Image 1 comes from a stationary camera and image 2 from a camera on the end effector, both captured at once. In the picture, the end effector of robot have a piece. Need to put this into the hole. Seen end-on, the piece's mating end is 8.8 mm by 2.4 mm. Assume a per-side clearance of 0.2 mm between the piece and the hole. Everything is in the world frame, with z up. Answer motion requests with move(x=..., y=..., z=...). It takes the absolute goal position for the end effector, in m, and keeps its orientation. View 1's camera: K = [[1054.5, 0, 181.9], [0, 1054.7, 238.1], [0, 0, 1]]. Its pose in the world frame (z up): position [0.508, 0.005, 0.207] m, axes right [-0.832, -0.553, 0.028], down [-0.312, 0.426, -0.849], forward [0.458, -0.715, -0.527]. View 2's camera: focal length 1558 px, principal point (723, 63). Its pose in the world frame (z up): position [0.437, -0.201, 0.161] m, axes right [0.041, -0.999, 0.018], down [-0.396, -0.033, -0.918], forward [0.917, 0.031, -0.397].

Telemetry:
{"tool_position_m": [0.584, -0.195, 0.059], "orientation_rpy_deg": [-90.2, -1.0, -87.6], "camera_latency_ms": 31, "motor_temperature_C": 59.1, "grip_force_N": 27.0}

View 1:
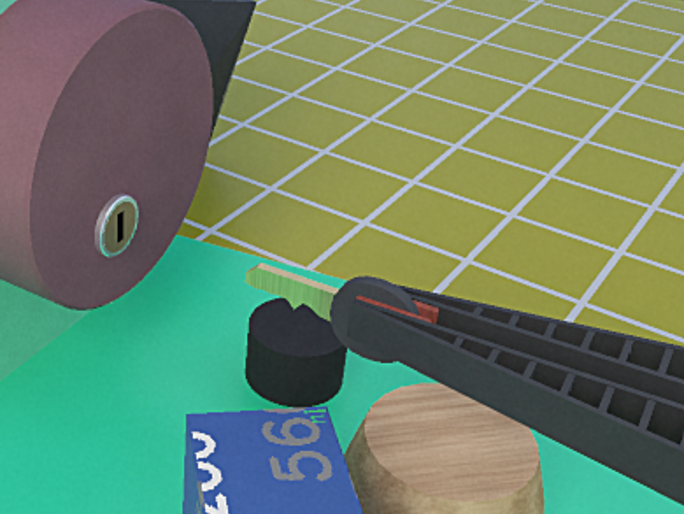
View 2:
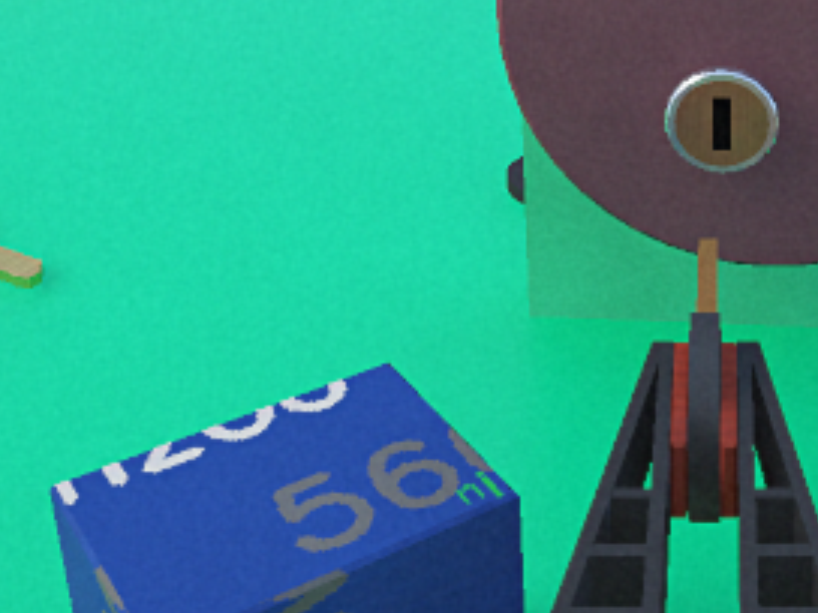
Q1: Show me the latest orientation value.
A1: [-90.2, -1.0, -87.6]

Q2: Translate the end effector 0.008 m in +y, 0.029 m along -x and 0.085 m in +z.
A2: move(x=0.555, y=-0.187, z=0.144)

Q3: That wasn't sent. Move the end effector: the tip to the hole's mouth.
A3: move(x=0.624, y=-0.195, z=0.059)
